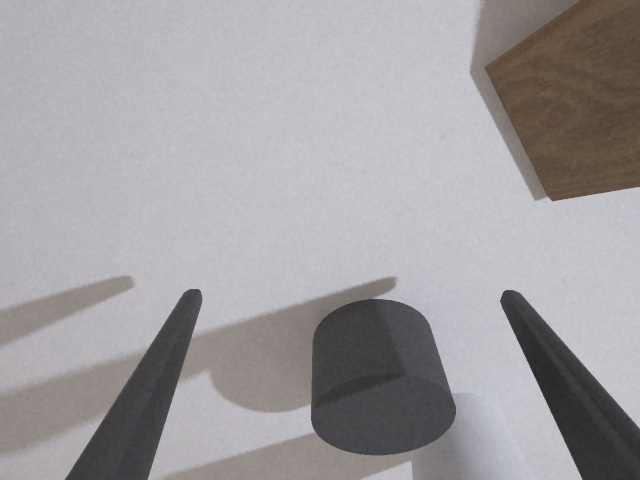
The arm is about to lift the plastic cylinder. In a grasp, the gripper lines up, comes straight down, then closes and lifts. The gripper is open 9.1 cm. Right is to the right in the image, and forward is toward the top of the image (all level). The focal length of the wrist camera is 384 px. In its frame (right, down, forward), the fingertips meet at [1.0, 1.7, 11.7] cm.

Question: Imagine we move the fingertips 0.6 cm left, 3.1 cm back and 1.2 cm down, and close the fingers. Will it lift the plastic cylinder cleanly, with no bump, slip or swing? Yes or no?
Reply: No

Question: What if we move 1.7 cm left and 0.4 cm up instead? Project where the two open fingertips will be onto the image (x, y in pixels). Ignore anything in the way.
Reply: [141, 304] and [449, 305]

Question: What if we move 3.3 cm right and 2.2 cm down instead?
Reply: [310, 252] and [569, 253]

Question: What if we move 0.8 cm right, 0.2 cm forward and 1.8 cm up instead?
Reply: [214, 335] and [560, 336]
